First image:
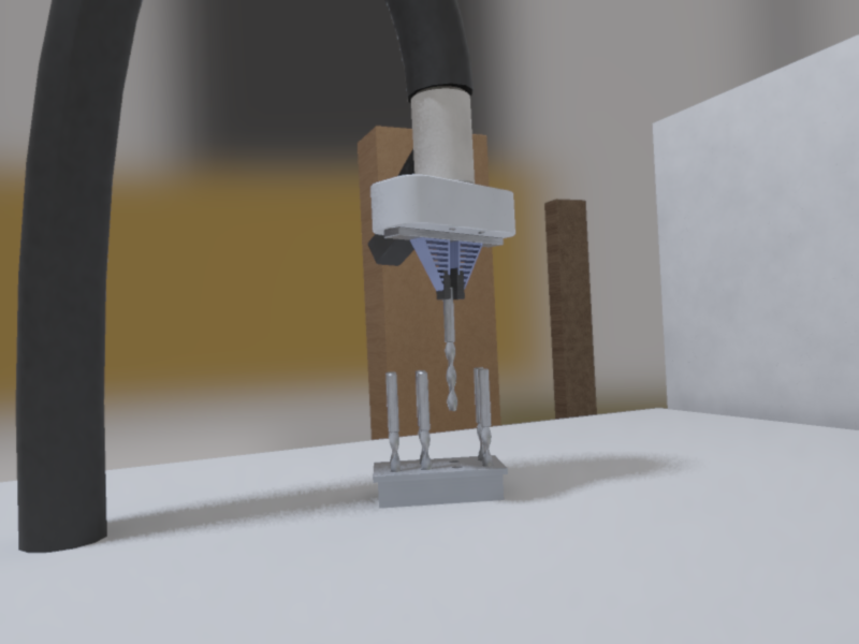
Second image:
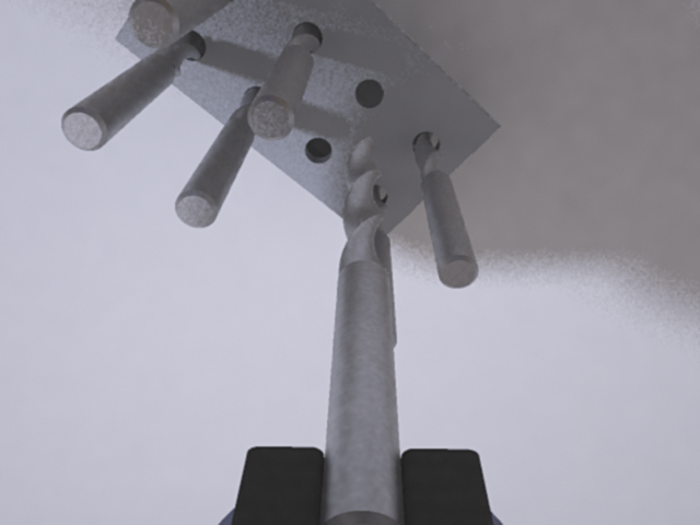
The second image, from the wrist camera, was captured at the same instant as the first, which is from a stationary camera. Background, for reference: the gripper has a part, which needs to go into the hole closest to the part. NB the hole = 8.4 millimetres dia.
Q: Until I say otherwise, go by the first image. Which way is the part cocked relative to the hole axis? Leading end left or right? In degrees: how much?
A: 0°
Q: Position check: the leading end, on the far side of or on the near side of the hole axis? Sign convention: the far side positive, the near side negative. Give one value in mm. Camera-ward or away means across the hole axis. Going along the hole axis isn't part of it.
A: -2.7
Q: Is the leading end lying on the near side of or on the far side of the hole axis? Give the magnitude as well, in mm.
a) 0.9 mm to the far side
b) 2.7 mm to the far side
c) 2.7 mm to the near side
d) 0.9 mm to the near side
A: c
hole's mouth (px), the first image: (454,461)
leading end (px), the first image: (452,410)
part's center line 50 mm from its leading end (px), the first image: (450,346)
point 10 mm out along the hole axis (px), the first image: (453,448)
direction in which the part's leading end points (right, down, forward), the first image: [0.04, 1.00, -0.01]
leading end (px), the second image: (364,152)
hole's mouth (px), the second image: (369,93)
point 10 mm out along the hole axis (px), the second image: (369,103)
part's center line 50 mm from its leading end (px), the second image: (363,267)
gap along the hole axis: 40.5 mm
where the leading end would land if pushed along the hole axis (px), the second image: (364,102)
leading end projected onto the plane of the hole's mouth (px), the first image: (455,462)
